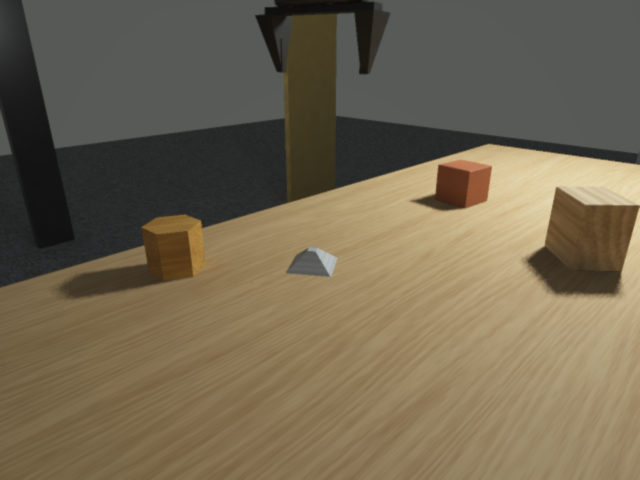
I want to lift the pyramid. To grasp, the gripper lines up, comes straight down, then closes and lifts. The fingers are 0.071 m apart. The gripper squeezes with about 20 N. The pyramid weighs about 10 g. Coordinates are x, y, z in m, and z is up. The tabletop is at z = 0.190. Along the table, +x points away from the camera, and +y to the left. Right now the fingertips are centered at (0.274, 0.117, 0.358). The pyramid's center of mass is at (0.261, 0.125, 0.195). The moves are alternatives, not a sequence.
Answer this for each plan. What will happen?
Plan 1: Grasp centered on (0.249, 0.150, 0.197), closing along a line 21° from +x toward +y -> The fingers miss it, and close on air.
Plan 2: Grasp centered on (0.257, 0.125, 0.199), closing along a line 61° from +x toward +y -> It slips out of the fingers as they lift.
